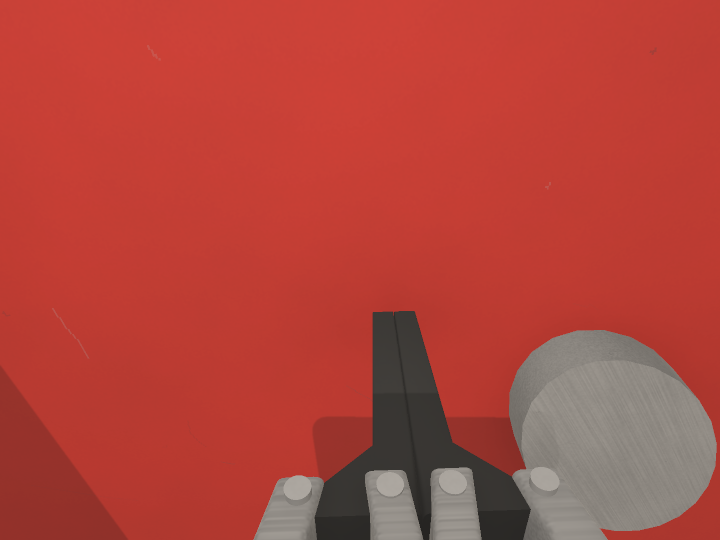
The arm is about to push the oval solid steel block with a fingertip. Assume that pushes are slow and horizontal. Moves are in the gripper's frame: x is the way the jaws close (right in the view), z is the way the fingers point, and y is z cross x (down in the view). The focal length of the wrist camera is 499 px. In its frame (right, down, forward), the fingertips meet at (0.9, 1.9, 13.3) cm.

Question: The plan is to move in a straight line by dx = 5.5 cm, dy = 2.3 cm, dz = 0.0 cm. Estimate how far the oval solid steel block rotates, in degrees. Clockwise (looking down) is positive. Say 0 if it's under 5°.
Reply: 6

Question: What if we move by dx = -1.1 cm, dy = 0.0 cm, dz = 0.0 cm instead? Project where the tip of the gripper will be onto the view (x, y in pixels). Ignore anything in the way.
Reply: (350, 344)

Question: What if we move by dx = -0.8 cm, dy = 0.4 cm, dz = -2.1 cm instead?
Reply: (365, 414)

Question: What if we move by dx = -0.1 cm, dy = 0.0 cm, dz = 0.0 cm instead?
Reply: (390, 342)
